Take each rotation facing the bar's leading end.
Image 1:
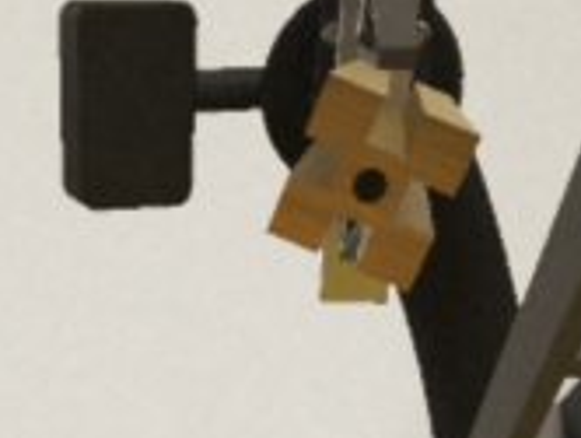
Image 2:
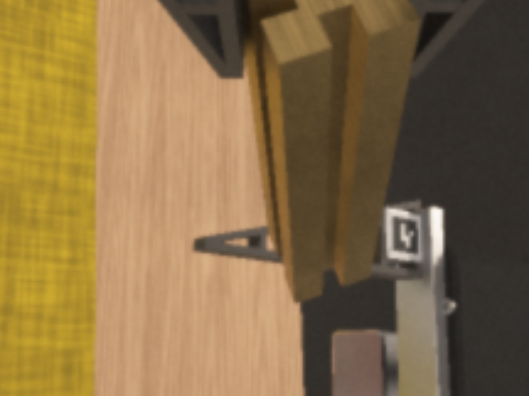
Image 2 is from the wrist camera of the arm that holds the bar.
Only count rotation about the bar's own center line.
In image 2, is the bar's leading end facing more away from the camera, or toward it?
Away
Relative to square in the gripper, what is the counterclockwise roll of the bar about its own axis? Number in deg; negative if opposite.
-20
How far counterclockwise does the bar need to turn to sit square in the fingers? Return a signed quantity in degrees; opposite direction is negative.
20
